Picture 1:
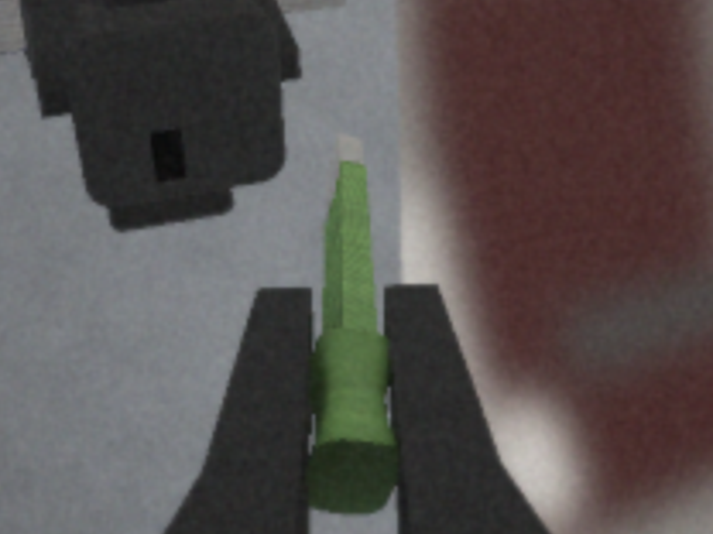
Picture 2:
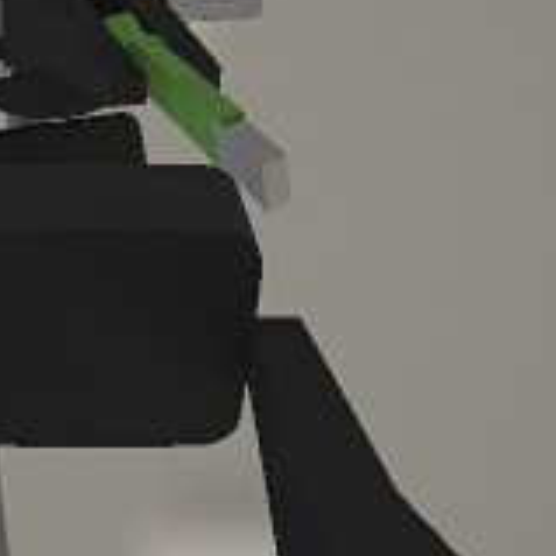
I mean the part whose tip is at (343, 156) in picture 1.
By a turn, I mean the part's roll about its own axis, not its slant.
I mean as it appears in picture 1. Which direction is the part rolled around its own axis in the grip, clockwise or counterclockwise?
Clockwise
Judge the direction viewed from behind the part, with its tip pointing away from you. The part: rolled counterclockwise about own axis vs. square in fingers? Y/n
No
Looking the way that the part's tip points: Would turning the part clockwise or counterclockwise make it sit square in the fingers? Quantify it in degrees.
15° counterclockwise
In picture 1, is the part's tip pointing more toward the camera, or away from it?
Away
